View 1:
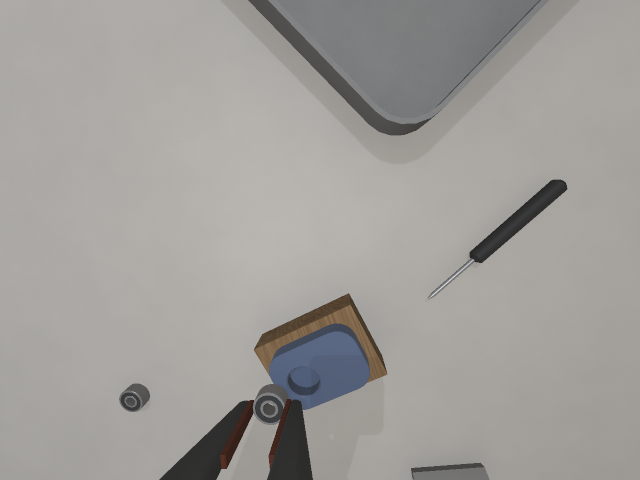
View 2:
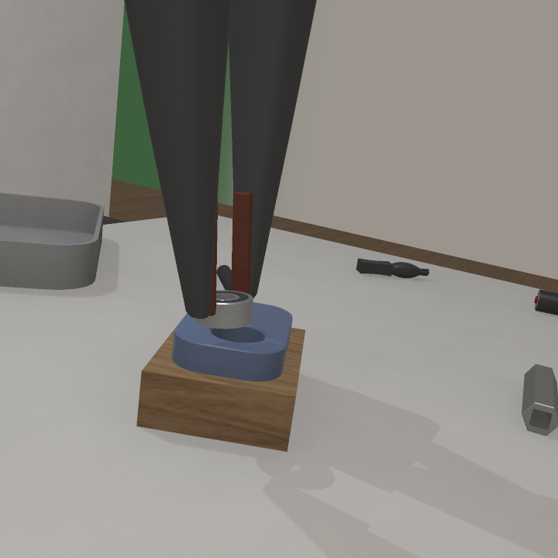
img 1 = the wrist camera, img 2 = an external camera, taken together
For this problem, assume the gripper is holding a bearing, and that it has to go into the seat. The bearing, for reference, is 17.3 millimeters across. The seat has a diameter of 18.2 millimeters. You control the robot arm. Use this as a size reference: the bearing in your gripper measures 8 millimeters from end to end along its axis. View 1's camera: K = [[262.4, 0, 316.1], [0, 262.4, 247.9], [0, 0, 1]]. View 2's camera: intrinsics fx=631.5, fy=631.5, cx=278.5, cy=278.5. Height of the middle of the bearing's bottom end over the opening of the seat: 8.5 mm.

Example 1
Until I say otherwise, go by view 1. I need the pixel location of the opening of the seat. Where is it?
(303, 382)

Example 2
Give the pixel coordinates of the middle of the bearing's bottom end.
(273, 399)

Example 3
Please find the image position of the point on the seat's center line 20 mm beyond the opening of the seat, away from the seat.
(298, 410)

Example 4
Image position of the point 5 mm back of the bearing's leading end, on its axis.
(270, 405)

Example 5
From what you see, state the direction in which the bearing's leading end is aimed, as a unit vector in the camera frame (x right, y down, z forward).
[0.10, -0.08, 0.99]

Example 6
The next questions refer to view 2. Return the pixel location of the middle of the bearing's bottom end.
(224, 320)

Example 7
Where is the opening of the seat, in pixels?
(238, 332)

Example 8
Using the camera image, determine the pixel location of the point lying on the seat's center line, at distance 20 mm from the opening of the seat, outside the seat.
(245, 274)

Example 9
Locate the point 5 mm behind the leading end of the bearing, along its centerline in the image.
(224, 304)

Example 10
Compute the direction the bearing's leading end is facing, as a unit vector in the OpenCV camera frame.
[-0.04, 0.98, 0.21]

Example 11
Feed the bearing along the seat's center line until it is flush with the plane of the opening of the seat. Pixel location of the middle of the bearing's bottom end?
(220, 346)

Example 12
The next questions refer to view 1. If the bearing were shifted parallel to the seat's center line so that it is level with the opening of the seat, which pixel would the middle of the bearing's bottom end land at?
(276, 388)

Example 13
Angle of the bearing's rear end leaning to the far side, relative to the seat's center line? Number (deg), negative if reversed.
-6

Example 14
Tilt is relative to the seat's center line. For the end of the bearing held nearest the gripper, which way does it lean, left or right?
left

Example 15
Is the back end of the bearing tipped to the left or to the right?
left

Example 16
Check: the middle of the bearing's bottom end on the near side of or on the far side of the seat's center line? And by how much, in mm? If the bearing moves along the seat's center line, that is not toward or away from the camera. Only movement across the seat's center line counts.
8.2 mm to the far side

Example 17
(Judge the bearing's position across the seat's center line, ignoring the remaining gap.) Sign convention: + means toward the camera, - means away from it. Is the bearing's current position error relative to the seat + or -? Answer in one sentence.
The error is -.
